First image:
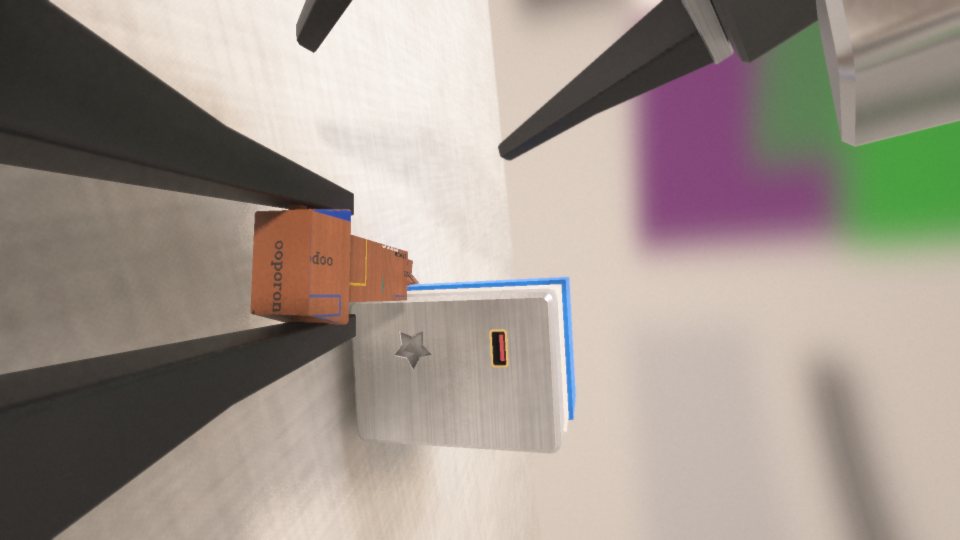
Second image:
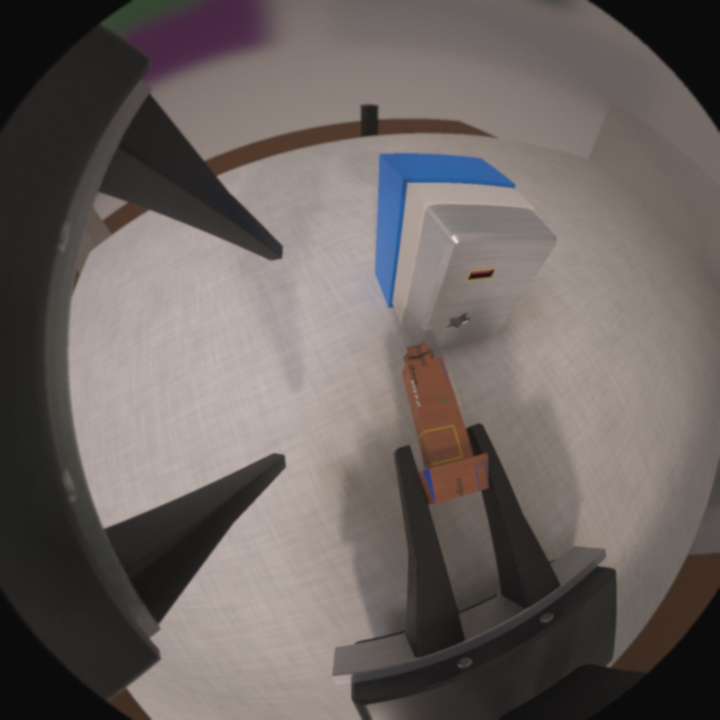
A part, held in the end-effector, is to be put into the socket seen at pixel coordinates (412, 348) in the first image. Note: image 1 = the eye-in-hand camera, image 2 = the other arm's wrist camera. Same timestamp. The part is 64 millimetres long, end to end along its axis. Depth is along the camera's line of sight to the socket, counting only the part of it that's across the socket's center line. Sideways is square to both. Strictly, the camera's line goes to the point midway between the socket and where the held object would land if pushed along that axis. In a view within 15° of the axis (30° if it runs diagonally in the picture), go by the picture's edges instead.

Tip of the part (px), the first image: [402, 277]
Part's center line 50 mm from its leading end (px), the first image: [322, 267]
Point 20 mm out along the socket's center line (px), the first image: [387, 360]
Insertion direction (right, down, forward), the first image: [0.26, -0.02, 0.97]
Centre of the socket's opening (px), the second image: [458, 321]
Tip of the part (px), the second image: [416, 350]
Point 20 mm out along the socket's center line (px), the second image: [474, 355]
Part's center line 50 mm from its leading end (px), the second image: [448, 460]
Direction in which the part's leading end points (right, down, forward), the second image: [-0.15, -0.84, 0.51]
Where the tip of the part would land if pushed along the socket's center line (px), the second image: [408, 328]
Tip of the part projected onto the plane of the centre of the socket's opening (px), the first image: [416, 275]
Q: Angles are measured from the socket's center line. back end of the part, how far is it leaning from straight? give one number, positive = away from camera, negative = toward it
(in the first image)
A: -6°
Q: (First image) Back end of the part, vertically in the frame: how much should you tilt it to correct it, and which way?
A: 3°, down
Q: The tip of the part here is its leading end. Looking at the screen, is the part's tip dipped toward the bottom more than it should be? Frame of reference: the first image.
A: Yes
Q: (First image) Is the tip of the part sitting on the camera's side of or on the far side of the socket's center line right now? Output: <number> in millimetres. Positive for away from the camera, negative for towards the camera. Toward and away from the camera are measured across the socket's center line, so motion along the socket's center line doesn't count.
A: -10
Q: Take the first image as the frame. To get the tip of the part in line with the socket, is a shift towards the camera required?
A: No
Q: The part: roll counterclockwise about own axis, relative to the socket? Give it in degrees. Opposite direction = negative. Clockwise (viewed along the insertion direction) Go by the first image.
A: -3
